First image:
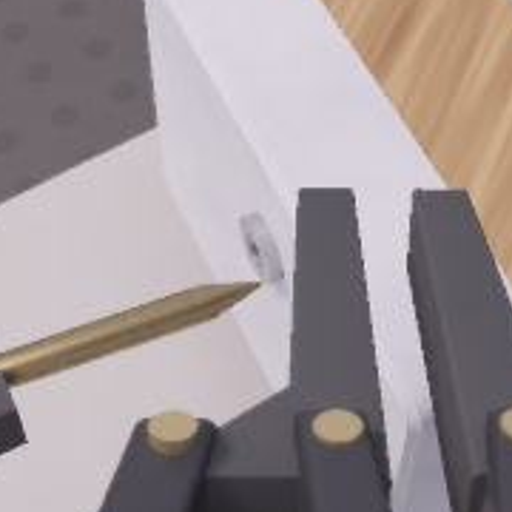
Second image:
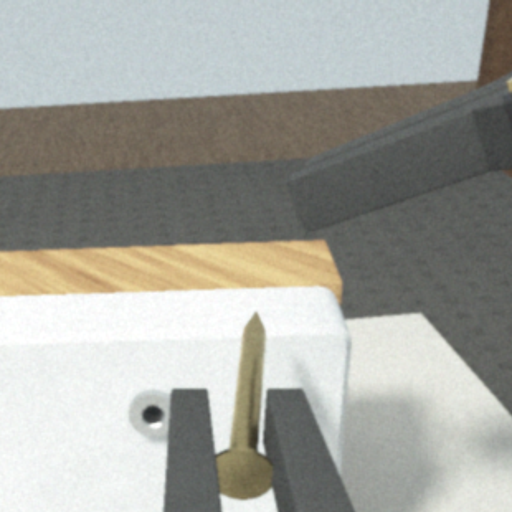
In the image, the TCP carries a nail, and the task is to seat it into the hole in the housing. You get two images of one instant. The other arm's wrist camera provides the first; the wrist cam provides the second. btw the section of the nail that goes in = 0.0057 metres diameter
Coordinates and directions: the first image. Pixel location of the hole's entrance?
(254, 251)
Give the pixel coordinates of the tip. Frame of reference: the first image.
(261, 283)
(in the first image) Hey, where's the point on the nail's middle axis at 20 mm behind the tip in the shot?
(133, 327)
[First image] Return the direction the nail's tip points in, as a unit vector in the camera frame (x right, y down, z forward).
[0.94, -0.32, 0.05]
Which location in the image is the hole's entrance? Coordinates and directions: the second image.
(153, 416)
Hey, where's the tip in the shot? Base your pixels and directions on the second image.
(256, 312)
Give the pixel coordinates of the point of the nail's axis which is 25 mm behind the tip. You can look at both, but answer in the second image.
(250, 376)
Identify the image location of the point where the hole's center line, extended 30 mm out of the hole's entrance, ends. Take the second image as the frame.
(149, 483)
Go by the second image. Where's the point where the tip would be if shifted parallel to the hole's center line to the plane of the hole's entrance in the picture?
(252, 293)
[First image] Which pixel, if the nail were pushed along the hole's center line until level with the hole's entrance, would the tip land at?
(325, 258)
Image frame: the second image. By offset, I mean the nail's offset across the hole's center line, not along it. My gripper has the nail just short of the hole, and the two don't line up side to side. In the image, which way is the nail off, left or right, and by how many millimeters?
Right, 26.9 mm
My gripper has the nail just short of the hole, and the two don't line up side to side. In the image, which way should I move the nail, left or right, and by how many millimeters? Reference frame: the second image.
Left, 26.9 mm
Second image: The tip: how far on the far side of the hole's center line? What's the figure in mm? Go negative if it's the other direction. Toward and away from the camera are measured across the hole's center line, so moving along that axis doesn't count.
-34.0
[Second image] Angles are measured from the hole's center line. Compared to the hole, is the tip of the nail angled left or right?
Right.
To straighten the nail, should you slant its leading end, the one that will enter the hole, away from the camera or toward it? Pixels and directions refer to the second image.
away
